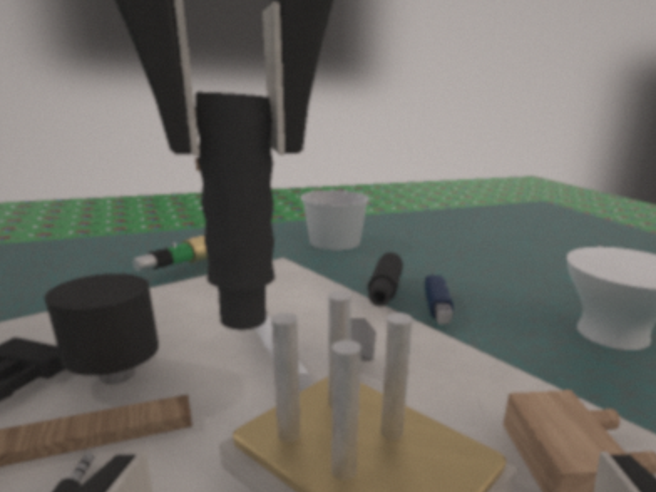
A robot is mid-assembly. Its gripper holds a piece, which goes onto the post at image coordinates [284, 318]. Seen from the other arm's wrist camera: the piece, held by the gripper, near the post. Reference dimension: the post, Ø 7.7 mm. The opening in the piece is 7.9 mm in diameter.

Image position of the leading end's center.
(243,320)

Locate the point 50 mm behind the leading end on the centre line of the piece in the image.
(235,139)

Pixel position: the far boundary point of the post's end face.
(283,312)

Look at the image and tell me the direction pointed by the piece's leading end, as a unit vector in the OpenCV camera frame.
[-0.07, 0.90, 0.42]

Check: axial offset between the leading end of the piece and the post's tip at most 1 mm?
Yes

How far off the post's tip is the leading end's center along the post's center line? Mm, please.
0.7 mm

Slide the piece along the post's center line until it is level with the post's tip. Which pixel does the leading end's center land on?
(243,322)

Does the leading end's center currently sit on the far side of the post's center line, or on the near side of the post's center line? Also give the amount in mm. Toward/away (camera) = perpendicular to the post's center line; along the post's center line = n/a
Near side, 0.8 mm

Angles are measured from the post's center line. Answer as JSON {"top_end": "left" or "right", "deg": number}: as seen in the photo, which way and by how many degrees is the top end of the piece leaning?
{"top_end": "right", "deg": 1.8}

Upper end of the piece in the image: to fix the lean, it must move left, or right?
left
